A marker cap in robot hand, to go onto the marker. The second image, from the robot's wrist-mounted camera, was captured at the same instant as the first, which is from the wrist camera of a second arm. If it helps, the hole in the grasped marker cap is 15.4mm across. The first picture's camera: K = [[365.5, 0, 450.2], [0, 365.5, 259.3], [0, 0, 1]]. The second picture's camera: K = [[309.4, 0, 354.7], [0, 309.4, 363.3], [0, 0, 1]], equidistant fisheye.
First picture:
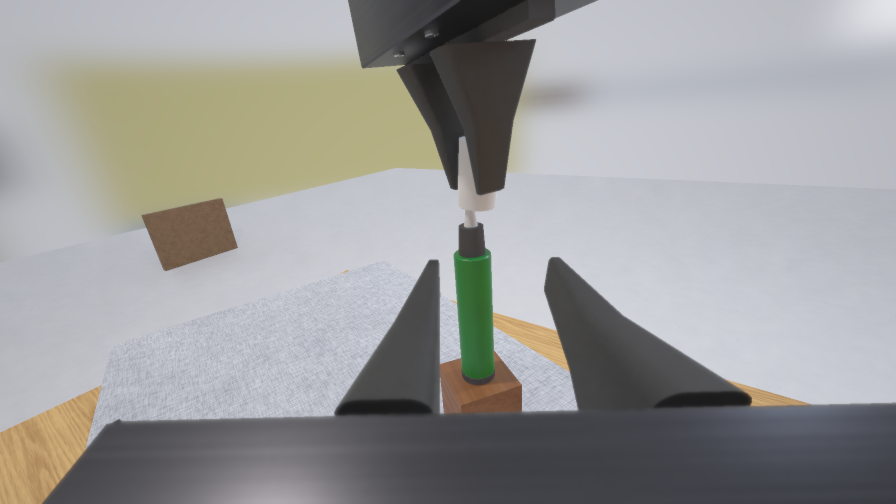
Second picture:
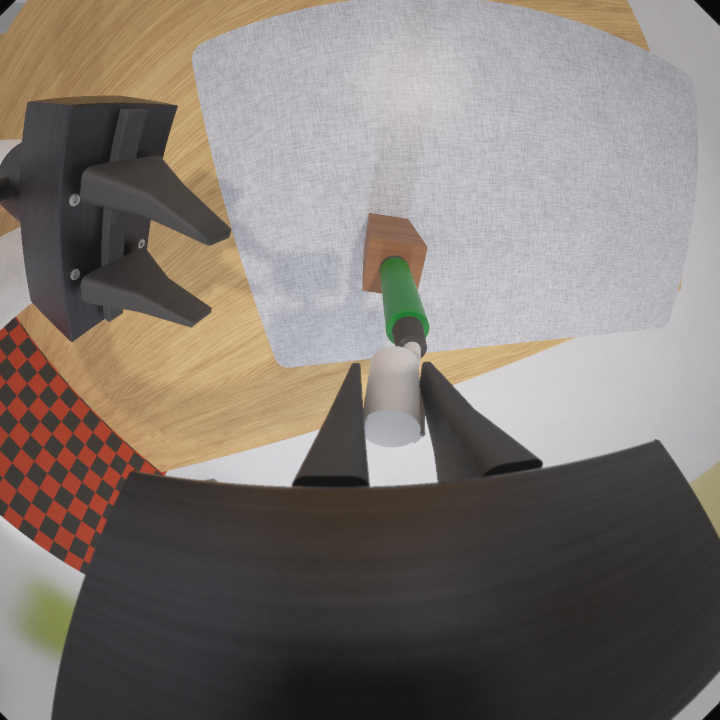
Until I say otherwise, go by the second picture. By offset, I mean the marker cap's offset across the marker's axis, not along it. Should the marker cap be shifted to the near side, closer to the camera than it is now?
No
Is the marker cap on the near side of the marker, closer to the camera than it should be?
Yes
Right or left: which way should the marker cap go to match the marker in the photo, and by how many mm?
Right, 7.8 mm
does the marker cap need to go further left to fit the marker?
no
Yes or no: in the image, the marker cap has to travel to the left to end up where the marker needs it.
No
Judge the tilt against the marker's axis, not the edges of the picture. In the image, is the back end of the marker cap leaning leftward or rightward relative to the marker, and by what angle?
Leftward, 6°
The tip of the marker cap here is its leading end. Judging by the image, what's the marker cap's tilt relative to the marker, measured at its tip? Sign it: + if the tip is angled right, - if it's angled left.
6°
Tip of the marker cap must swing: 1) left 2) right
1
